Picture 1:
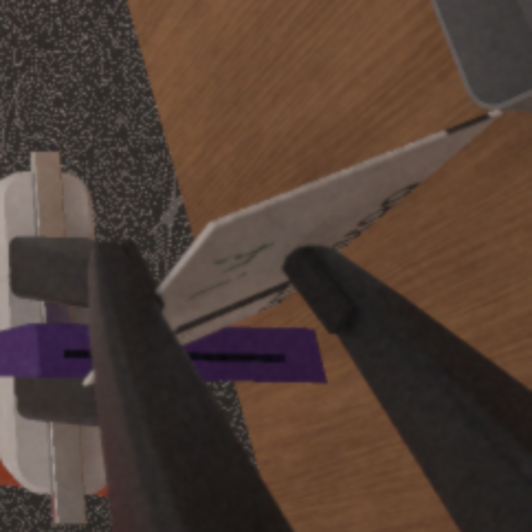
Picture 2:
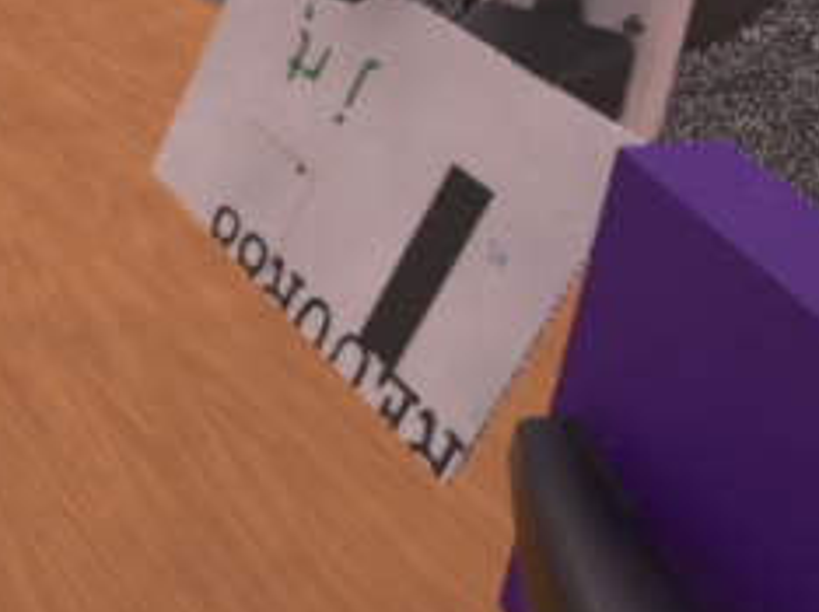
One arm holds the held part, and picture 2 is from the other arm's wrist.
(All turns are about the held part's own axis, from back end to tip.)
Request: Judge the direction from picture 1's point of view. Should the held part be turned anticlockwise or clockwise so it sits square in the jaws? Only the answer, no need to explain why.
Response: clockwise

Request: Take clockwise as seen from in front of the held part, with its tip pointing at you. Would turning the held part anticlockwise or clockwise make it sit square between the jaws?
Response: anticlockwise
